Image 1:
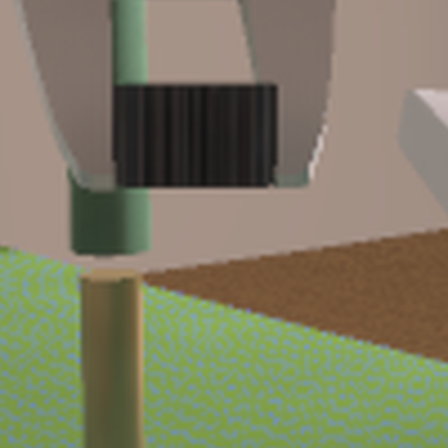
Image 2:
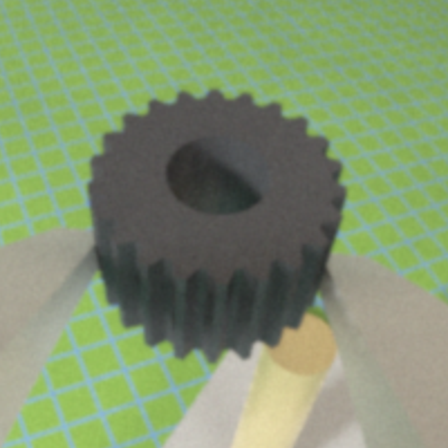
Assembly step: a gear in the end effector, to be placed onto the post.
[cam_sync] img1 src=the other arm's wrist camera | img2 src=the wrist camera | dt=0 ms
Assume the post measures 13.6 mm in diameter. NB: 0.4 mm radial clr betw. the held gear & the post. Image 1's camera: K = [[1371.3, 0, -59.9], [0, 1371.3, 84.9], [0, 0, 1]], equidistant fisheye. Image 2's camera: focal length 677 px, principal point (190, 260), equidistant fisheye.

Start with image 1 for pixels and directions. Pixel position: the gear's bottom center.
(194, 185)
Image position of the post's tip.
(110, 274)
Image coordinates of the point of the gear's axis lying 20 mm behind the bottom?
(194, 92)
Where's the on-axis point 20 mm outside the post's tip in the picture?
(107, 182)
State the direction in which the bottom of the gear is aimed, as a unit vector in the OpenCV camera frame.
[0.00, 1.00, -0.03]
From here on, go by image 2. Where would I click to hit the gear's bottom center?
(210, 264)
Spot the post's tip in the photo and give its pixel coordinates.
(301, 343)
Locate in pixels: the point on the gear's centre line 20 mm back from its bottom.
(217, 181)
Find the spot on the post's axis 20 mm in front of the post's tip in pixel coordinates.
(326, 276)
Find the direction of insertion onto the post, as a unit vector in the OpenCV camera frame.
[-0.07, 0.63, 0.78]
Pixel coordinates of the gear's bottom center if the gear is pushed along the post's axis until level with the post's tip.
(201, 327)
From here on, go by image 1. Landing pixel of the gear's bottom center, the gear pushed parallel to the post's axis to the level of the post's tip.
(196, 271)
